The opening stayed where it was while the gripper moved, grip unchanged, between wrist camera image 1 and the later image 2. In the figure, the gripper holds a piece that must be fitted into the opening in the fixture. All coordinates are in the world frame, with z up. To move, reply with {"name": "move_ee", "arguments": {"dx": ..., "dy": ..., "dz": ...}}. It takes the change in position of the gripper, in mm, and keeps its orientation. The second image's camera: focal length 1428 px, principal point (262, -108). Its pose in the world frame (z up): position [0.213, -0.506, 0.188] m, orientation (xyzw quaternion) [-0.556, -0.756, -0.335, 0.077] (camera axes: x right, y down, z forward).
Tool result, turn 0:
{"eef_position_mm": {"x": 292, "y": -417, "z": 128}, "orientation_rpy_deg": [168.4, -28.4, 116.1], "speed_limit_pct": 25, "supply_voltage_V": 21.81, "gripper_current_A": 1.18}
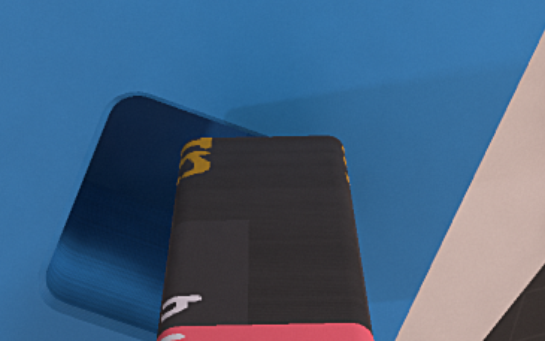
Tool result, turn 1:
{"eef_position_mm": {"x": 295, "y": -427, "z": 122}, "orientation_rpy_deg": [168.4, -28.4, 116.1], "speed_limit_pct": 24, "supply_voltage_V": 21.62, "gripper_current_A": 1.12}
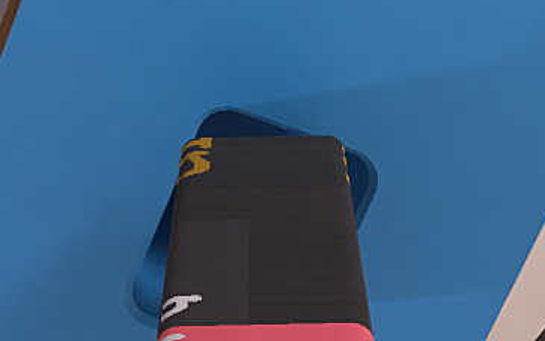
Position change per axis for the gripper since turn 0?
{"x": 3, "y": -10, "z": -6}
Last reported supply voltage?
21.62 V
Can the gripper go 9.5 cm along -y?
{"name": "move_ee", "arguments": {"dx": 0, "dy": -95, "dz": 0}}
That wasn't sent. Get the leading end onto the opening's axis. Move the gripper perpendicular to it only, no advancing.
{"name": "move_ee", "arguments": {"dx": 5, "dy": 0, "dz": 0}}
